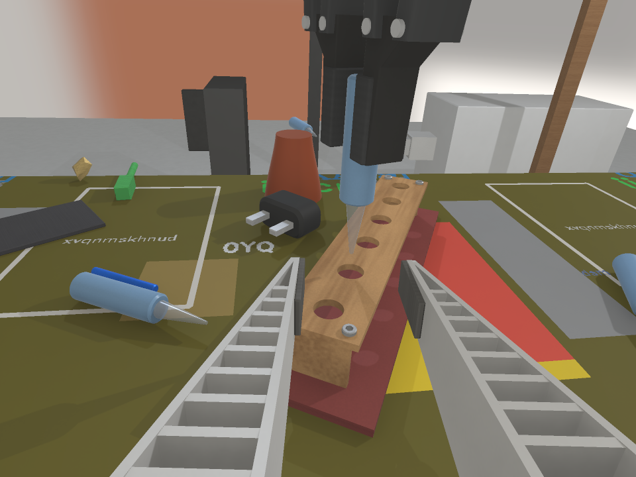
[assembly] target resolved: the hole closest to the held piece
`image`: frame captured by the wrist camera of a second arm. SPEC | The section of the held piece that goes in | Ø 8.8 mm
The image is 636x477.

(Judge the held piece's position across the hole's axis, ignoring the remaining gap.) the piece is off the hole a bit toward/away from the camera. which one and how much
away, 2 mm

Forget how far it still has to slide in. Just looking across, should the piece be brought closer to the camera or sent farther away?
closer
